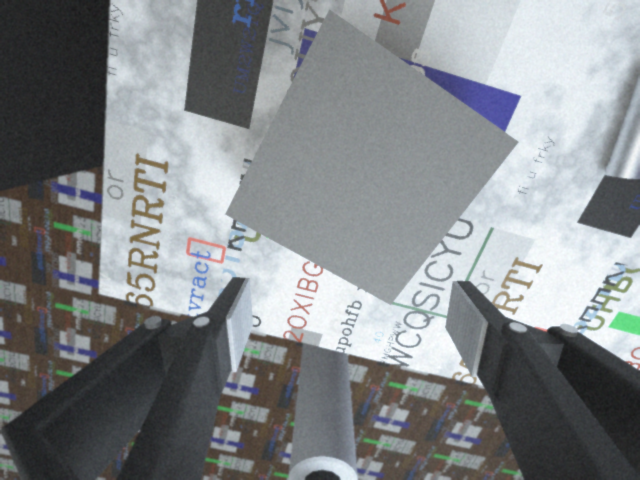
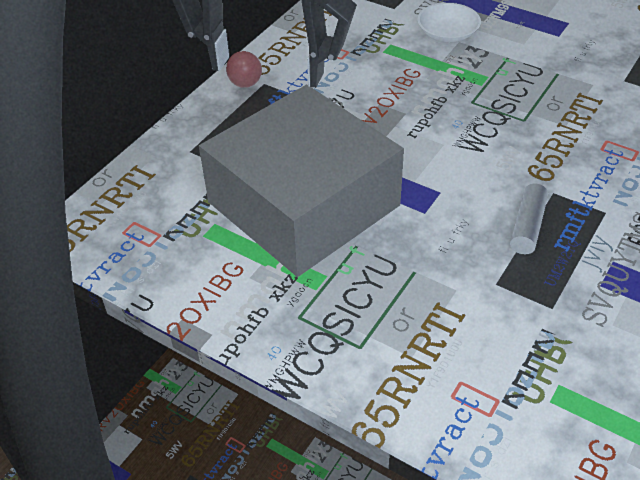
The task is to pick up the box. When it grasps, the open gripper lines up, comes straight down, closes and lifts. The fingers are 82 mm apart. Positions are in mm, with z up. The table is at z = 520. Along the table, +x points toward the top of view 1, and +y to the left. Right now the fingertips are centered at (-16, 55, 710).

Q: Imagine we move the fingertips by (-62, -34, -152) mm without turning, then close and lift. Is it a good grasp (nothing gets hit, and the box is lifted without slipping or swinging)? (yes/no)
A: no
